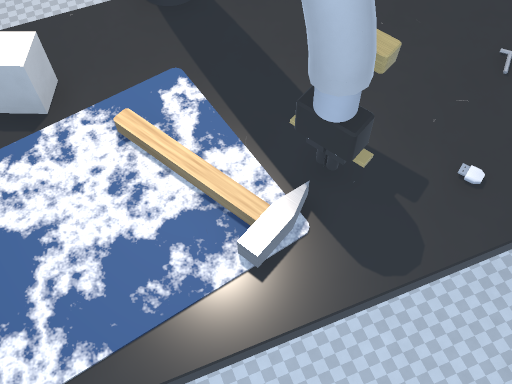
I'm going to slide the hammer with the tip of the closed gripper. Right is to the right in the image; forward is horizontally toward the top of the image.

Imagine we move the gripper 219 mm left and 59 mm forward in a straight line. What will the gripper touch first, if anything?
The hammer
